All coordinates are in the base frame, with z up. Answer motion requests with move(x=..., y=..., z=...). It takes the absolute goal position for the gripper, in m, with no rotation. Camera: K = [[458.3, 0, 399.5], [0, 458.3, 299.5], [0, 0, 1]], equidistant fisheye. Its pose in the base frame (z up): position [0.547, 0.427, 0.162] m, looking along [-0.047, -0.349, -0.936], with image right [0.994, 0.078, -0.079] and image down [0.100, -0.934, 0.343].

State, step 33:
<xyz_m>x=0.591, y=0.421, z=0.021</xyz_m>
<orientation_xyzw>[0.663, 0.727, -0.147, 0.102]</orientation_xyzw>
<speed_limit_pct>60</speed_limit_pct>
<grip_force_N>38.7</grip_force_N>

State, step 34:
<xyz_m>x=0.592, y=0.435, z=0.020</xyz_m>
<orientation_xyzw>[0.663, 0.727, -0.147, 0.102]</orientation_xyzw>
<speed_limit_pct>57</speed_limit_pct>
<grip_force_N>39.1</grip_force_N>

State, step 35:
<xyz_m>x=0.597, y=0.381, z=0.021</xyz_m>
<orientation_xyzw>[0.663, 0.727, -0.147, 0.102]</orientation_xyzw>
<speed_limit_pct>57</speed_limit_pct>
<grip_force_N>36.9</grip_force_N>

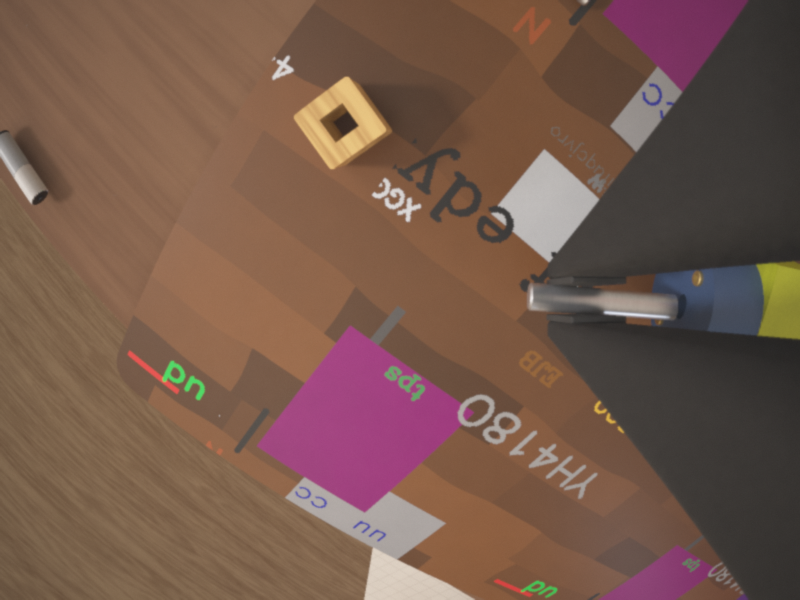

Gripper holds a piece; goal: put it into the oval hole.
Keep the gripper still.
move(x=0.597, y=0.381, z=0.021)

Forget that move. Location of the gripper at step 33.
x=0.591, y=0.421, z=0.021

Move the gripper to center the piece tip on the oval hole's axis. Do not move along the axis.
move(x=0.597, y=0.381, z=0.019)
